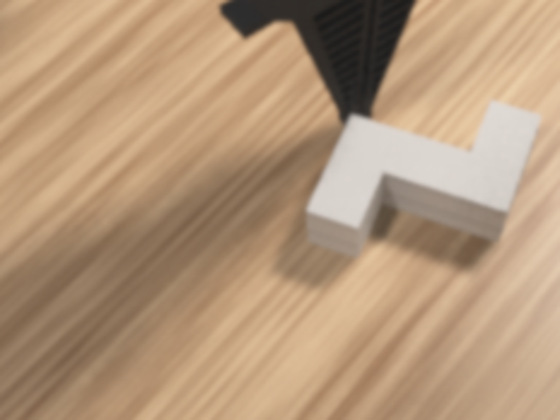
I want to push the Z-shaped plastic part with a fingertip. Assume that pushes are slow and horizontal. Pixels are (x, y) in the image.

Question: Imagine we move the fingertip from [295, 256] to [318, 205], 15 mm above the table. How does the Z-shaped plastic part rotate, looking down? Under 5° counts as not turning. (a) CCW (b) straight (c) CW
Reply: c
